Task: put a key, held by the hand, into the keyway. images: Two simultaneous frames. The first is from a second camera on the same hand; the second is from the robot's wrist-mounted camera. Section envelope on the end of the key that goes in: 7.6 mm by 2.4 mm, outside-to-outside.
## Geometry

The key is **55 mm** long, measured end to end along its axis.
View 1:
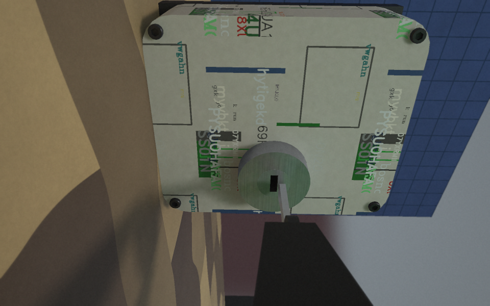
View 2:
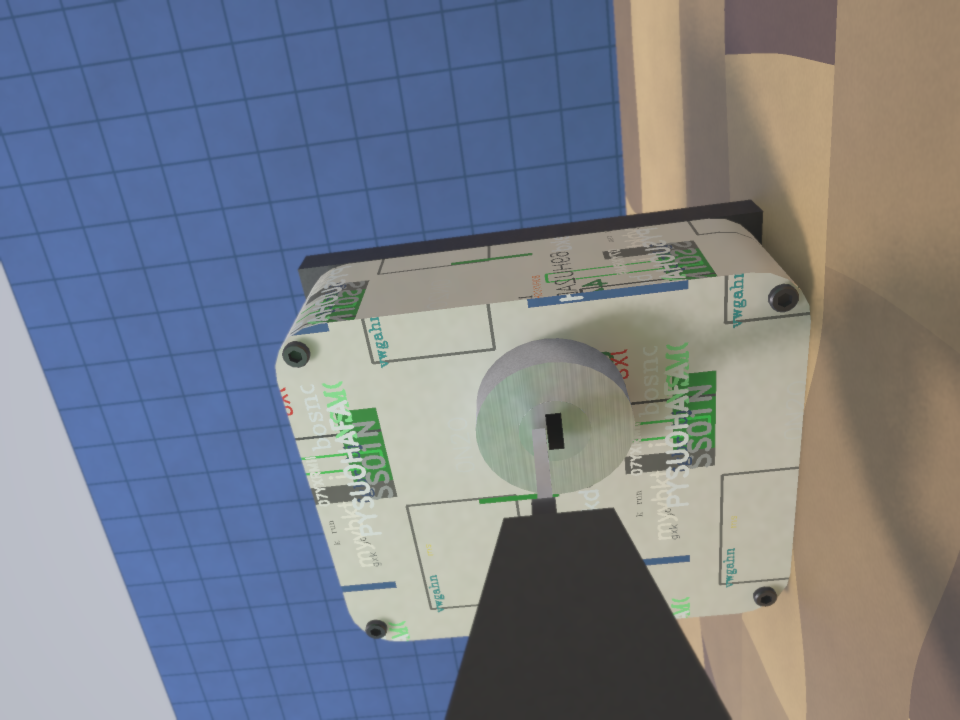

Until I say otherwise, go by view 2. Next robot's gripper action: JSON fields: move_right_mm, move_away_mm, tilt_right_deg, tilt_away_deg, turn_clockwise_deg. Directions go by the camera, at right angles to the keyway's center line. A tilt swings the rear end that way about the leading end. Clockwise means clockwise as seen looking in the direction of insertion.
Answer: {"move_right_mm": 2.9, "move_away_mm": 0.5, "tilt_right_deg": 0, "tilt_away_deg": -1, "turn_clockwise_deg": 0}
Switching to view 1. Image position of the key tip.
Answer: [281, 187]
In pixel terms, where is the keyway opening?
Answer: [273, 183]
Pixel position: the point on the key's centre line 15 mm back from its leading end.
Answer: [284, 211]
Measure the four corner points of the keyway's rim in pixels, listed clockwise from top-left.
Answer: [270, 175], [278, 175], [276, 191], [269, 191]
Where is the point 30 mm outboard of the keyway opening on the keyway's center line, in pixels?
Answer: [279, 235]
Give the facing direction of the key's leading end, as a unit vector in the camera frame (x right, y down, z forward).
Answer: [0.01, -0.49, 0.87]
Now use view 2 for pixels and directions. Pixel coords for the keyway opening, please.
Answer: [555, 431]
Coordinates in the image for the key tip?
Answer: [539, 436]
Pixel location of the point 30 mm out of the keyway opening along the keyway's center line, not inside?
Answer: [568, 543]
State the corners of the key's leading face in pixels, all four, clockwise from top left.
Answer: [532, 431], [545, 430], [546, 440], [533, 441]
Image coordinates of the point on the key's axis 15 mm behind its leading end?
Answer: [544, 488]
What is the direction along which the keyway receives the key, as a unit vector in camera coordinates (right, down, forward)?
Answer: [0.02, -0.48, 0.88]
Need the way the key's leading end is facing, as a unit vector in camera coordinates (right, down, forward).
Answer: [0.01, -0.49, 0.87]
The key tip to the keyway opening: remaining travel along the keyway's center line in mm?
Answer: 1.7 mm
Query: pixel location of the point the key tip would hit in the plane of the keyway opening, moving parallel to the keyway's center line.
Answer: [539, 430]
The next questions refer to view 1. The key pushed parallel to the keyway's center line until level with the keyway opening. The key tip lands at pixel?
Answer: [280, 184]
